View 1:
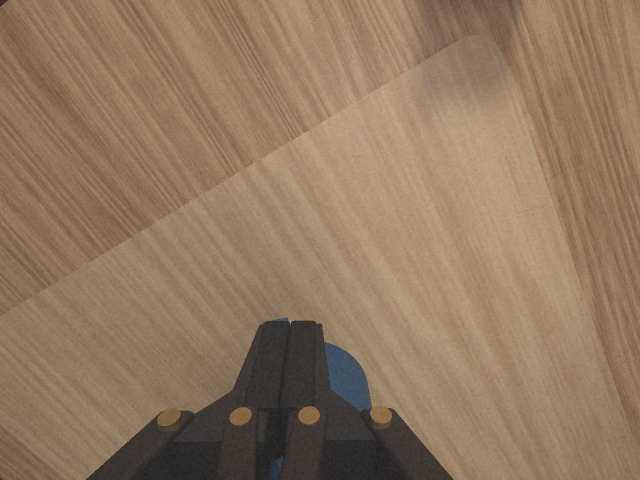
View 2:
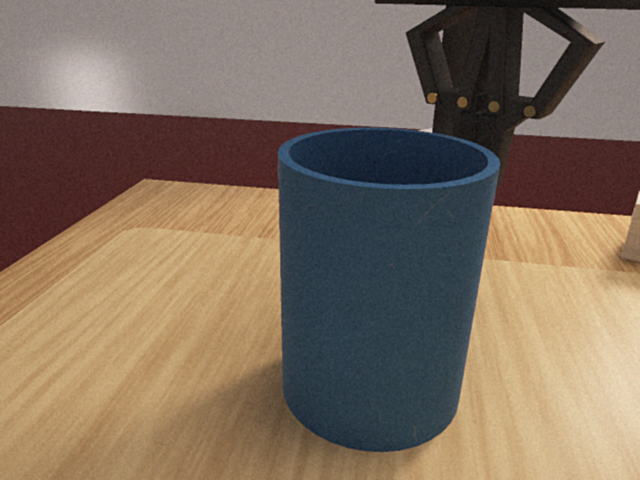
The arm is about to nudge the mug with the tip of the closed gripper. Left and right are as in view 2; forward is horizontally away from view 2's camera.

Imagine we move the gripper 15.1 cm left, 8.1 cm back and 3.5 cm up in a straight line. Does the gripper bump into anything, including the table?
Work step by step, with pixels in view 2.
Path of the gripper's tip: (475, 183) to (68, 155)
Height above the table: 6.6 cm to 10.0 cm
After 1.3 cm, a finger hits the mug at (444, 184).
Answer: Yes
